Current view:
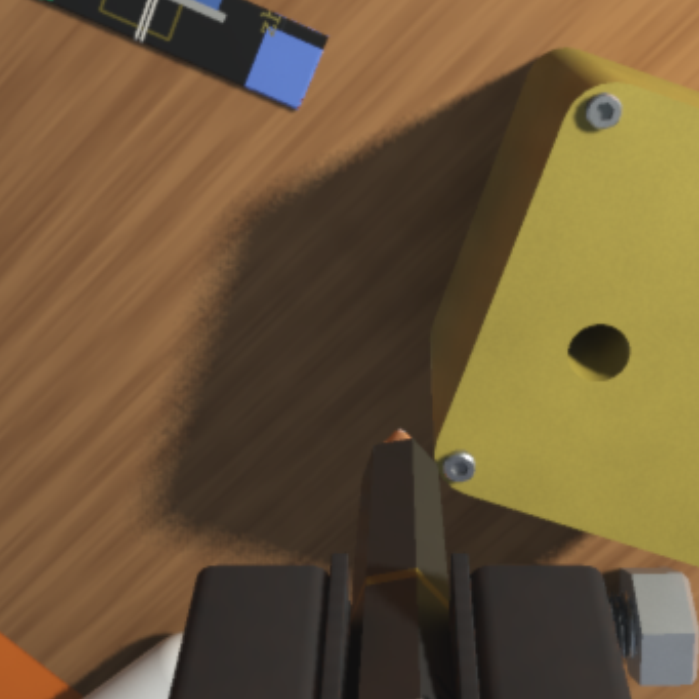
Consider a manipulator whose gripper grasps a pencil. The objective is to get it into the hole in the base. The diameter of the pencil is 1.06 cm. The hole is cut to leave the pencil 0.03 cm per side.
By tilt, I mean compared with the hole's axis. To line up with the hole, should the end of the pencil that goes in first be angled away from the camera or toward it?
toward

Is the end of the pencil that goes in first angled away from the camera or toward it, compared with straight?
away

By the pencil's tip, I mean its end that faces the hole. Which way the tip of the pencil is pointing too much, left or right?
It points too much to the left.

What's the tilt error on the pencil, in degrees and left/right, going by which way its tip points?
2° left

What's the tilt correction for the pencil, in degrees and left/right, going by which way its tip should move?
2° right

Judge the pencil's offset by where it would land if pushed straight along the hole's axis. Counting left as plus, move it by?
-34.3 mm
